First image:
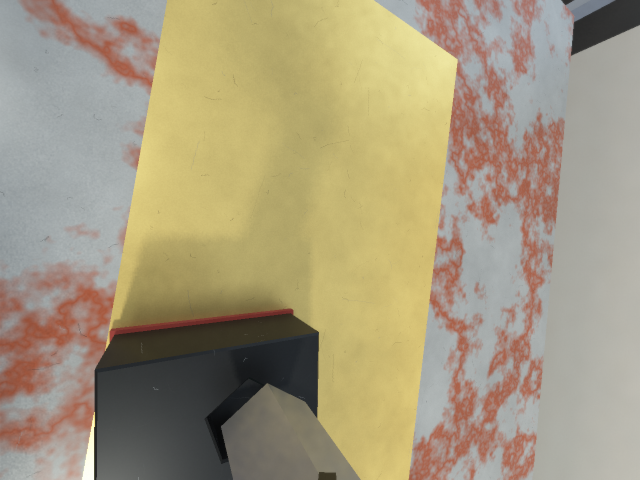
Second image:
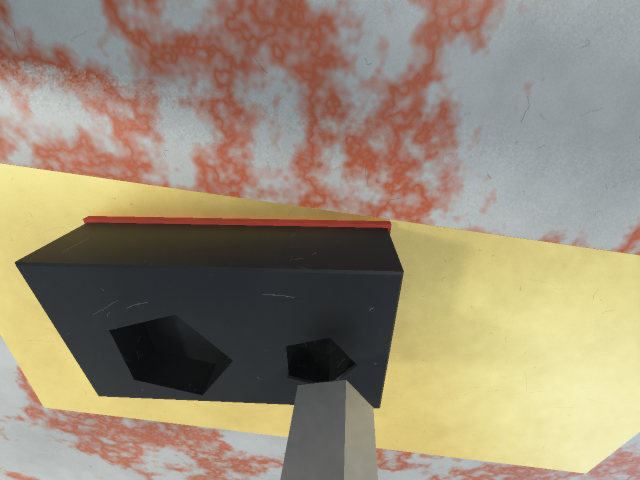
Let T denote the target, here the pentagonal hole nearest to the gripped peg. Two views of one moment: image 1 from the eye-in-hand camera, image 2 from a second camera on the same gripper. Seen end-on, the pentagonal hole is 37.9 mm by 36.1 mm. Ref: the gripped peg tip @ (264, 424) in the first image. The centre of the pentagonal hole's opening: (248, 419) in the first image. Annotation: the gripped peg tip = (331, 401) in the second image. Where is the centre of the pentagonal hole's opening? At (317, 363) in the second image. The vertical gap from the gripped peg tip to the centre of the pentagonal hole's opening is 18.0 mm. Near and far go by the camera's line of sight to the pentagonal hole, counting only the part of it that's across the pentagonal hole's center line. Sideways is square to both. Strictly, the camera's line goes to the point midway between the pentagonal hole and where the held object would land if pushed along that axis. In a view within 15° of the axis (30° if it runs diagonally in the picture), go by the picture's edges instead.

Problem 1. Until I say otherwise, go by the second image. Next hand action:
Tilt the gripped peg's rear end 3° to the right, pivoting on its leading end. Shift the gripped peg 7.8 mm to the left and 2.5 mm toward the viewer. Then guide it straight in.
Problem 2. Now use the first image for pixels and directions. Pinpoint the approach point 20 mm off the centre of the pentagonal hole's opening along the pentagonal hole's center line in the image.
(259, 447)
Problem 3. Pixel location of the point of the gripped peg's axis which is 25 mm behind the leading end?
(285, 471)
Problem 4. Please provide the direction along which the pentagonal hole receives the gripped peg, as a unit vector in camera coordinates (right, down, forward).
[-0.47, -0.02, 0.88]
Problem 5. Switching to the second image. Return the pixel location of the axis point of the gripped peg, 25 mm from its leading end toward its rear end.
(327, 462)
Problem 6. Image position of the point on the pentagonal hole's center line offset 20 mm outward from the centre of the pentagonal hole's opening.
(315, 401)
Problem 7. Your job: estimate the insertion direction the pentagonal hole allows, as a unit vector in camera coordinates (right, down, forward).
[0.04, -0.48, 0.88]
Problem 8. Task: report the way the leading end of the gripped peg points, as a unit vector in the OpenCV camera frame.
[0.10, -0.48, 0.87]
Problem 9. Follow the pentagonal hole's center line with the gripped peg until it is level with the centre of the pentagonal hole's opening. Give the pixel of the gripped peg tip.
(332, 367)
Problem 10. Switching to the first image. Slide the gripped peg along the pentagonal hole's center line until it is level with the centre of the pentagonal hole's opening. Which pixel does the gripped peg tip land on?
(254, 402)
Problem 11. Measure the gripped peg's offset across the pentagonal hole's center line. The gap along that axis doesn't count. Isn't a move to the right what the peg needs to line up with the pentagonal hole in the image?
No
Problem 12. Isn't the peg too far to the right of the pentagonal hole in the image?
Yes
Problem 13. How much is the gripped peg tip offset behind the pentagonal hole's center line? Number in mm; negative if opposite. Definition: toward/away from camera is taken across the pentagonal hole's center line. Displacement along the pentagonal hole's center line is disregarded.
-6.2
